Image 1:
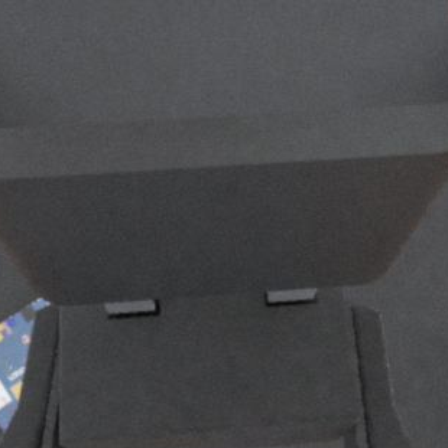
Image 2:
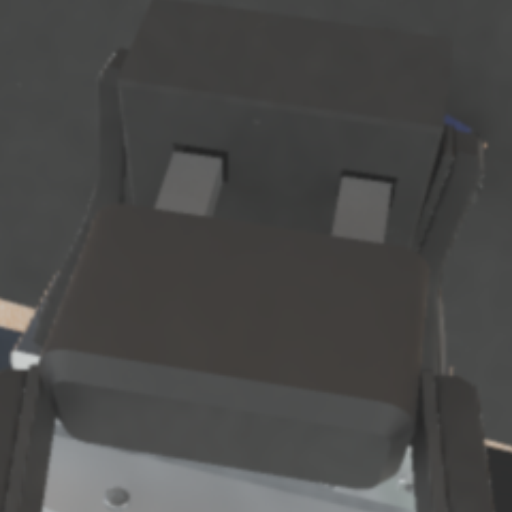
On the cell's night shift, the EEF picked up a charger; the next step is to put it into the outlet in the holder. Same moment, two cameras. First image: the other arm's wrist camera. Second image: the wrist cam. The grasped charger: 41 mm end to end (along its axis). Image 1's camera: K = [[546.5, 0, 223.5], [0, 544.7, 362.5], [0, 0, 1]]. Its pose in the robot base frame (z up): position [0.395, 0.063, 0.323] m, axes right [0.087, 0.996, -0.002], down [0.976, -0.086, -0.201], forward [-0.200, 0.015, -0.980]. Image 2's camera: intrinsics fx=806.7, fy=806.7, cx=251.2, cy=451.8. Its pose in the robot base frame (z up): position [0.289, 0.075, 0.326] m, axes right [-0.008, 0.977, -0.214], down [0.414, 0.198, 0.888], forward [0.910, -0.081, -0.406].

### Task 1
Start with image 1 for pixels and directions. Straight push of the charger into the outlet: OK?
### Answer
Yes. It's lined up and straight, so guide it straight in.

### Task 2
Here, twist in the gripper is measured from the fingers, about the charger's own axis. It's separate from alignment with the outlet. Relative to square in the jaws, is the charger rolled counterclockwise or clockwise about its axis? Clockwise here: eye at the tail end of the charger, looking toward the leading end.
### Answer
clockwise
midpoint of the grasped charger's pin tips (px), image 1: (210,294)
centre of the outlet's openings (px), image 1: (211,295)
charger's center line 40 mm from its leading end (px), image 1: (209,53)
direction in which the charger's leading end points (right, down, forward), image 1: [-0.02, 0.30, 0.95]
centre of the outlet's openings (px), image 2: (283,176)
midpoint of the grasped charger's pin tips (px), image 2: (281,177)
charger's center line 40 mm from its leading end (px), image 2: (220,432)
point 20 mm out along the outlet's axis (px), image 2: (254,289)
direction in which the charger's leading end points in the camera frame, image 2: [0.18, -0.85, 0.50]
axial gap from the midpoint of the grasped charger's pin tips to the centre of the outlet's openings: 0.3 mm
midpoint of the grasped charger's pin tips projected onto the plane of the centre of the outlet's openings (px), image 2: (281,175)
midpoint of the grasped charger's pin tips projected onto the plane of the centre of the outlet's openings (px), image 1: (210,295)
